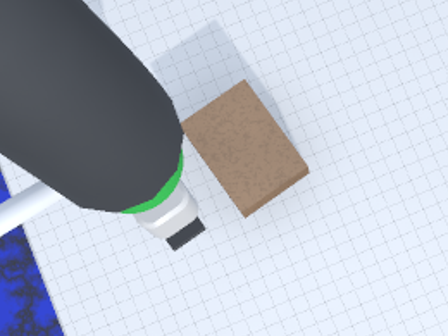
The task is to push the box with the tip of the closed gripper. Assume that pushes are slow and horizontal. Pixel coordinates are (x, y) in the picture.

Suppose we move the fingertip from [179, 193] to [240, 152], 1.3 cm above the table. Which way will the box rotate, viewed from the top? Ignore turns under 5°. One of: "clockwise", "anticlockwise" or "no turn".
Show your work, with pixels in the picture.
In the picture, it goes mostly right.
The center of mass is at [244, 148].
The push's line passes through the center of mass.
Pushing right, through the center of mass, slides it with almost no turn.
Answer: no turn
